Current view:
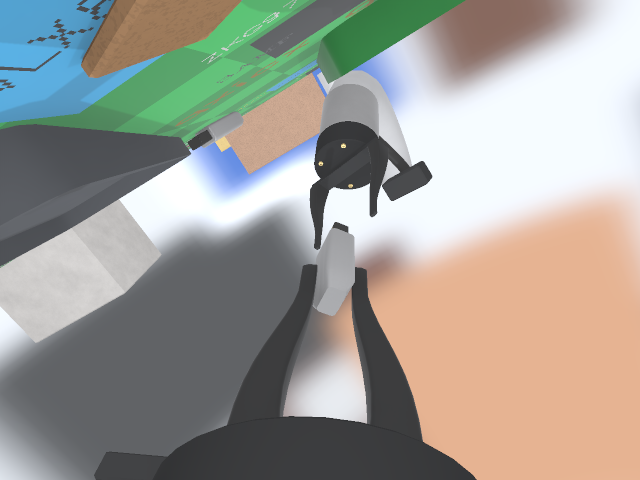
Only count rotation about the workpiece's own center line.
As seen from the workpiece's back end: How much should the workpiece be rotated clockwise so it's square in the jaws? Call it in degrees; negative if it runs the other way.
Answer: -20
